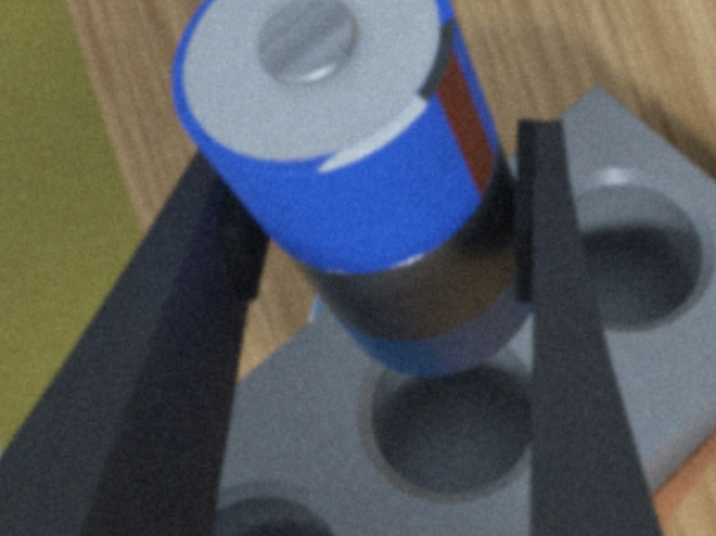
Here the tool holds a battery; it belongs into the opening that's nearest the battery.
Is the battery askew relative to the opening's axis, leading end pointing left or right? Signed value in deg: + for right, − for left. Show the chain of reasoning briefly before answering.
Leading end at [439, 276]
50 mm back along its center line: [310, 44]
If it were straight, that would be at [395, 38]
The difference has a component of 85.2 px left
At about 11.43 px/mm, that's 85.2 / 11.43 = 7.5 mm
Its rear end leans asin(7.5 / 50) = 9° that way, so its leading end points right
So: 9
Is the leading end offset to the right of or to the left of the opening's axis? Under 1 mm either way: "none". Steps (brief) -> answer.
Leading end at [439, 276], opening at [453, 403]
Gap along the axis ≈ 44.8 mm
Pushed straight in, it lands at [461, 395]
Its miss has a component of 9.4 px right
Scale that way ≈ 6.44 px/mm
Offset = 9.4 / 6.44 = 1.5 mm
So: right
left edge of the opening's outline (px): [370, 422]
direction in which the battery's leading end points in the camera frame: [0.17, 0.54, 0.83]
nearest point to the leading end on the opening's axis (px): [429, 285]
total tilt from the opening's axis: 9 deg
